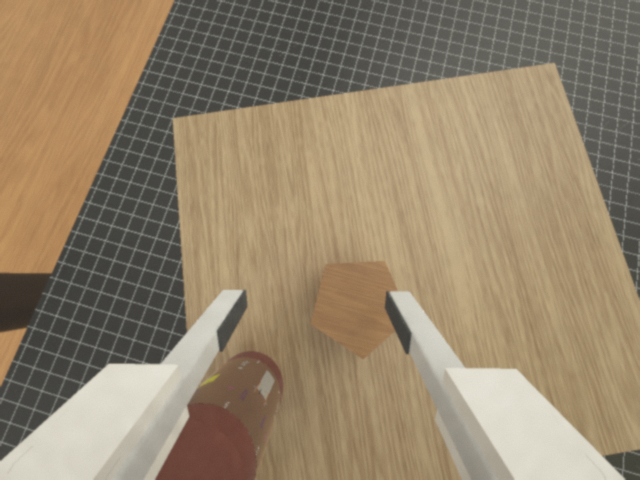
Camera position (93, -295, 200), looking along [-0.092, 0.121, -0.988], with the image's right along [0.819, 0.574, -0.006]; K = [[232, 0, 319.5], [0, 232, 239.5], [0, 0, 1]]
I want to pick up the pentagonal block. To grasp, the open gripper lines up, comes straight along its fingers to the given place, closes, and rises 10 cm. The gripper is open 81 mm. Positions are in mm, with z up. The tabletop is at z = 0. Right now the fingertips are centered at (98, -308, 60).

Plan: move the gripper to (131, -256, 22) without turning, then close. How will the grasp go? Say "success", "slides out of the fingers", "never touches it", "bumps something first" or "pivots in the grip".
bumps something first

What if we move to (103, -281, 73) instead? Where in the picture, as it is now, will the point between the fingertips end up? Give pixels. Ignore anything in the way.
(351, 266)

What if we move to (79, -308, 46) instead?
(292, 279)

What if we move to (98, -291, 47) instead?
(331, 274)

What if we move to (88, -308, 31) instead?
(305, 286)
